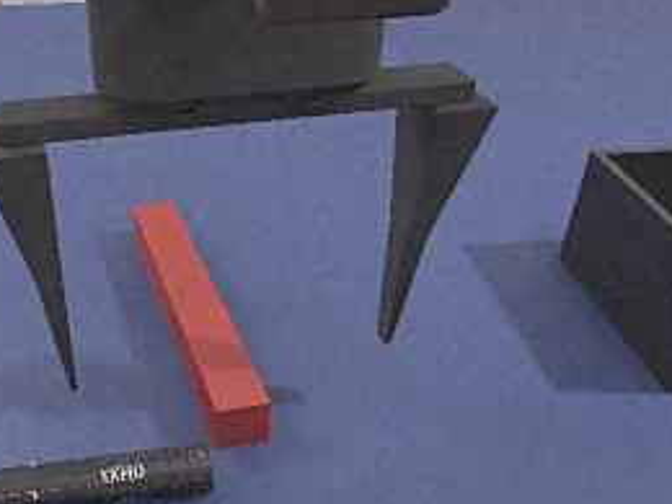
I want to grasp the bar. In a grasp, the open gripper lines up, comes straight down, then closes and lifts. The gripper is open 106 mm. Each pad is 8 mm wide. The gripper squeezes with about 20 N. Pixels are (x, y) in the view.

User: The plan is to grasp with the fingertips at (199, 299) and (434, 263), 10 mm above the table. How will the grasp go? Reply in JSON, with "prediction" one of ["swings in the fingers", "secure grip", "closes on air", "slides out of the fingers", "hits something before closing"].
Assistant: {"prediction": "hits something before closing"}
